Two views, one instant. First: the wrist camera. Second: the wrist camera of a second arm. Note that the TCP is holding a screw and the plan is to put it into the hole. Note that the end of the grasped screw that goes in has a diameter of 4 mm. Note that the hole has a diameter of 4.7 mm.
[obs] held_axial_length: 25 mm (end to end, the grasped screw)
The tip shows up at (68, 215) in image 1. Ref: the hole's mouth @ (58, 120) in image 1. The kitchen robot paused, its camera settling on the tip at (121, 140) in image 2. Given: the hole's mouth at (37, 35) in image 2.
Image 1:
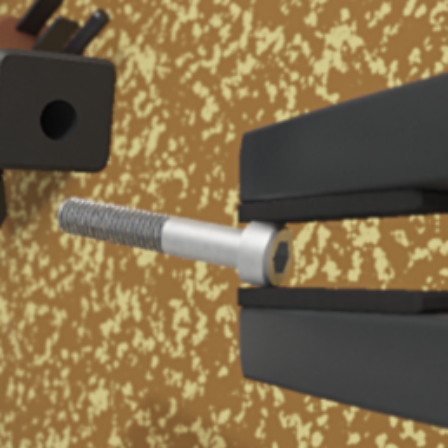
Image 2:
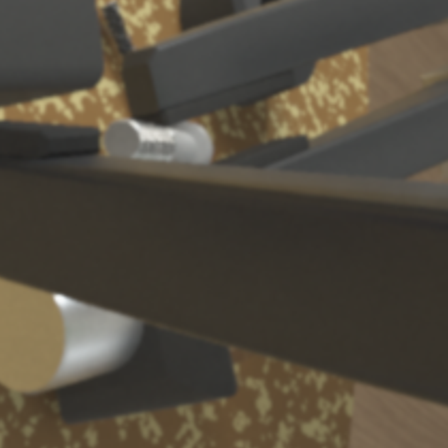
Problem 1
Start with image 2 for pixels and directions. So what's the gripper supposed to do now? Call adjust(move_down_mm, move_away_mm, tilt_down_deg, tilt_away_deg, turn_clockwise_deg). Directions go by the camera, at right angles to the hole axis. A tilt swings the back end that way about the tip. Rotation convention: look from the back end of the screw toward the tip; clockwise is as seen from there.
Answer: adjust(-9.8, 2.9, -6, -25, 0)
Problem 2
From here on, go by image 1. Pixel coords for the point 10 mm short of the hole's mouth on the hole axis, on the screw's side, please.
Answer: (99, 122)
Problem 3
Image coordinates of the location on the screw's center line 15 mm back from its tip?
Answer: (187, 238)
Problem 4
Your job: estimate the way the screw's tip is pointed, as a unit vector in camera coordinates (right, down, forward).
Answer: [-0.85, -0.19, 0.49]
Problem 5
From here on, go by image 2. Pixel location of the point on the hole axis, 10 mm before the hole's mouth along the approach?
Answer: (111, 35)
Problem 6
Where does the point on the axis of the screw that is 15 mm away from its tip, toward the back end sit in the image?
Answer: (163, 146)
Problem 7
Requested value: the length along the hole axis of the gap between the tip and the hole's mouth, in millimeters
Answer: 7.7
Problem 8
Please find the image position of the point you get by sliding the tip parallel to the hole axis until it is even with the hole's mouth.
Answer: (63, 144)
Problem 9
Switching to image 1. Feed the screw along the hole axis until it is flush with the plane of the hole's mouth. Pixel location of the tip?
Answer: (38, 208)
